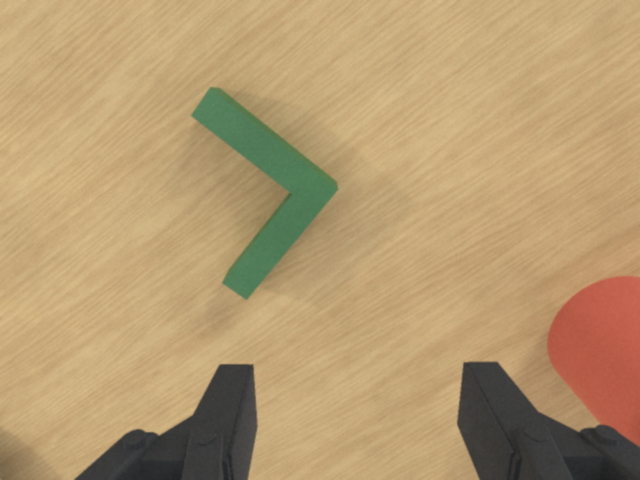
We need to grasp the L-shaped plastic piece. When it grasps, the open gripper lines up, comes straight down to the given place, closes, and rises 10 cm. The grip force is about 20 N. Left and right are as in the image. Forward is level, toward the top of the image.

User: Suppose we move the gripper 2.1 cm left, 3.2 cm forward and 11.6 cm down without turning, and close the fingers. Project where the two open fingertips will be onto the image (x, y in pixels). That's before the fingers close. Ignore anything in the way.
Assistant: [241, 196] and [356, 195]

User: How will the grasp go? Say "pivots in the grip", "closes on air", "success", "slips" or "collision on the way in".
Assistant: success

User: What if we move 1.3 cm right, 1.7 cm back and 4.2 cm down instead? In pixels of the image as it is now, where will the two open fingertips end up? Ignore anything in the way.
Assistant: [305, 361] and [456, 359]

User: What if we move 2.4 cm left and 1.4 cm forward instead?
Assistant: [167, 355] and [378, 352]

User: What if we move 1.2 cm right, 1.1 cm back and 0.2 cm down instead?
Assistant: [298, 421] and [495, 419]
